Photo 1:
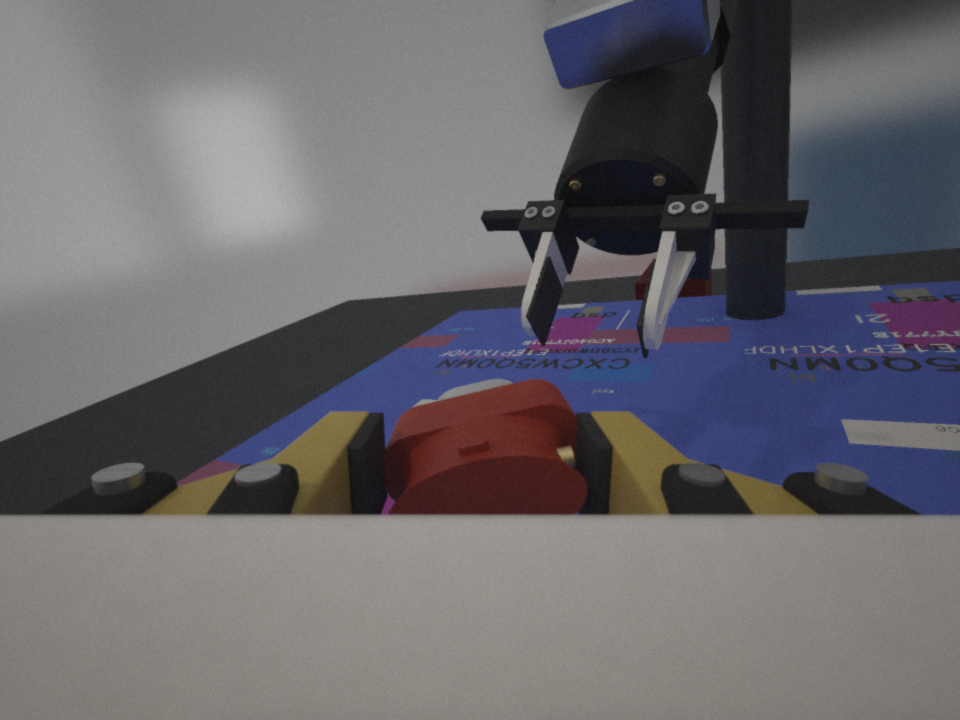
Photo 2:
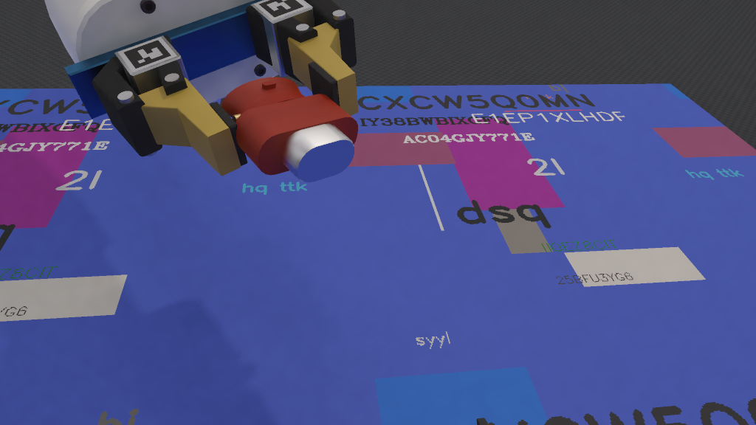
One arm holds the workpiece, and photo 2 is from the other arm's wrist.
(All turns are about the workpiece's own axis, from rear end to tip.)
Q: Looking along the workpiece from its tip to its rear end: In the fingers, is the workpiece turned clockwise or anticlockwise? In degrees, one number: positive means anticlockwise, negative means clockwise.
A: -13
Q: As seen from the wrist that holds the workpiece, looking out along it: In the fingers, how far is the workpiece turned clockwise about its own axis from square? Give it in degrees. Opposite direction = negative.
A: -13
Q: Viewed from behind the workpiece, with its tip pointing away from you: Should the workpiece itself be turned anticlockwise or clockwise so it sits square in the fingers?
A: clockwise
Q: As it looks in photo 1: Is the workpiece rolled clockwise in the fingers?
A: no
